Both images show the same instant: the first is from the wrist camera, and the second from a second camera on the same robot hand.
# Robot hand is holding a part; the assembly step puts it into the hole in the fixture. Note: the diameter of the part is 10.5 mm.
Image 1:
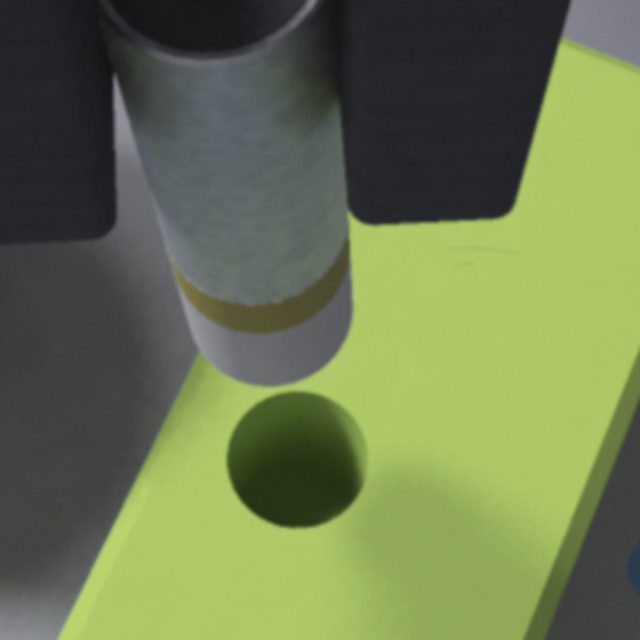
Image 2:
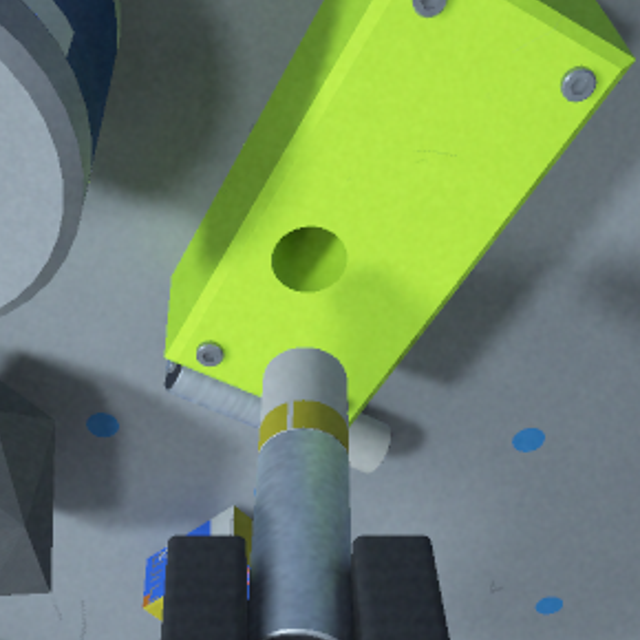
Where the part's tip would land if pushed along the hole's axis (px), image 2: [296, 251]
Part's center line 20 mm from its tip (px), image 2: [302, 490]
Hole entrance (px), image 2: [309, 260]
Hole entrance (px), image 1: [297, 459]
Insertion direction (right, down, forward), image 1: [-0.02, 0.36, 0.93]
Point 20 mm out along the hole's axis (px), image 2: [316, 341]
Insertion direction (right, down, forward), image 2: [0.00, -0.69, 0.72]
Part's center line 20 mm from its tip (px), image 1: [249, 182]
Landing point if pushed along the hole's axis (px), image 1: [271, 441]
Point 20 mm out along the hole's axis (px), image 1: [301, 380]
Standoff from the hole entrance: 30.1 mm
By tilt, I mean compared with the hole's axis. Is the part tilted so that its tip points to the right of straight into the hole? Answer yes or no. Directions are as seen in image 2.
yes
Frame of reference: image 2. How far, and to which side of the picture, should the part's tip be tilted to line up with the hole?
3° to the left
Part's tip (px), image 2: [305, 379]
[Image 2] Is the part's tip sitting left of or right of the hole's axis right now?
Left
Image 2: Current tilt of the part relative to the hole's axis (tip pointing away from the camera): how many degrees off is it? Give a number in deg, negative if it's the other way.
0
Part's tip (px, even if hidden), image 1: [271, 310]
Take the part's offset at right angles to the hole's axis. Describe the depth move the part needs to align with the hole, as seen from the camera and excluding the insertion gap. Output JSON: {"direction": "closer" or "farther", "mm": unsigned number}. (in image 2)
{"direction": "farther", "mm": 1.7}
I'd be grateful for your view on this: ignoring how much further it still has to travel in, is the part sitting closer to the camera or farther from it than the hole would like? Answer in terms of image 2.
closer
